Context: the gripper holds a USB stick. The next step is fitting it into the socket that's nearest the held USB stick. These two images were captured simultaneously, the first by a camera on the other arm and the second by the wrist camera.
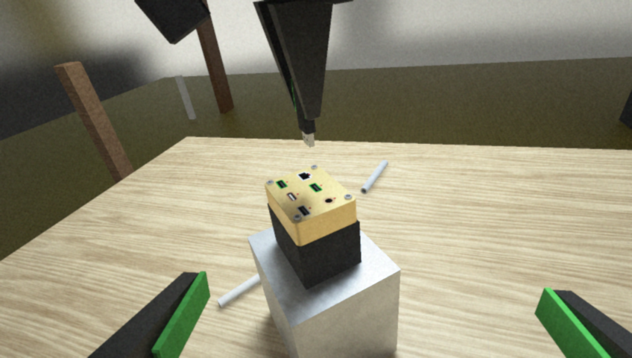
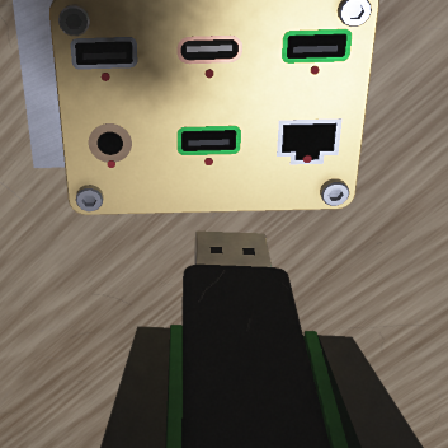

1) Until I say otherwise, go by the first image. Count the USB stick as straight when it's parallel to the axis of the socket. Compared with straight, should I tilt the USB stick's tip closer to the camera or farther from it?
Closer to the camera.

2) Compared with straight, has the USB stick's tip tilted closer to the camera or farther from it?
Farther from the camera.

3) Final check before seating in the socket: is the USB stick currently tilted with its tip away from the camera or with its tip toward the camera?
It is tilted with its tip 3° away from the camera.
